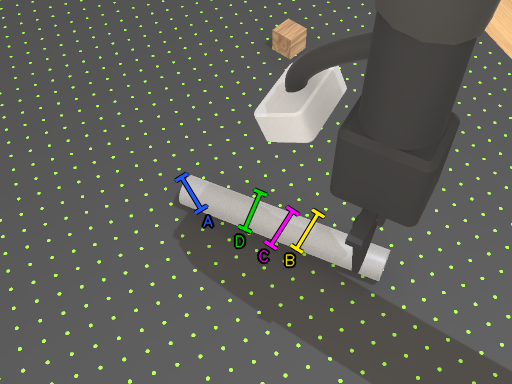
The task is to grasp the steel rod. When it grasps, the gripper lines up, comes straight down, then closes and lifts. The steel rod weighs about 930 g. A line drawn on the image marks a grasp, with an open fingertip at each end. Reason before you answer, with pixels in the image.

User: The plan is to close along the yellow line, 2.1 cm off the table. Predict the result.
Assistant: Open fingertips: (296, 248) and (318, 213)
Way in: clear.
The fingers overlap it by 0.7 cm from their tips.
They meet a corner or a slope.
That's too steep for friction to hold.
Answer: It slips out of the fingers as they lift.
